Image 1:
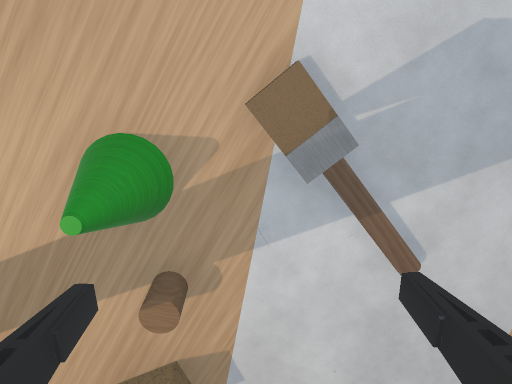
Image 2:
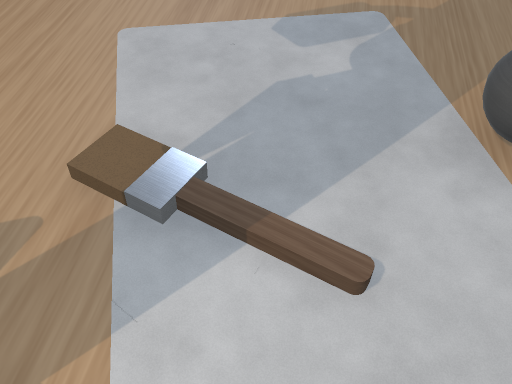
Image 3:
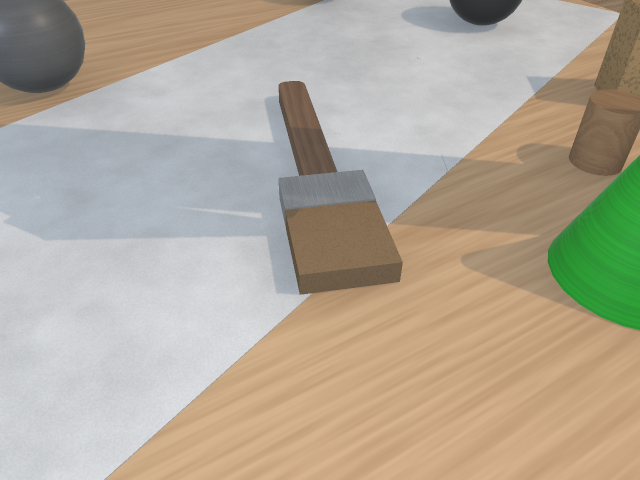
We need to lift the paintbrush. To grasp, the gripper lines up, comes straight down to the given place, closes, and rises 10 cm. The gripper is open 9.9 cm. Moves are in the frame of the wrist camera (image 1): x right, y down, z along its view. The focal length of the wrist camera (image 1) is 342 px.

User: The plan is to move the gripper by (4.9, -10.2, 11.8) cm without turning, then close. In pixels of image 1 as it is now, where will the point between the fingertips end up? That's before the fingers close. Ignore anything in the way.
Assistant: (325, 88)

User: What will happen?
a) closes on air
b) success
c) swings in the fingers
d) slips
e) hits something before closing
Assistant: d
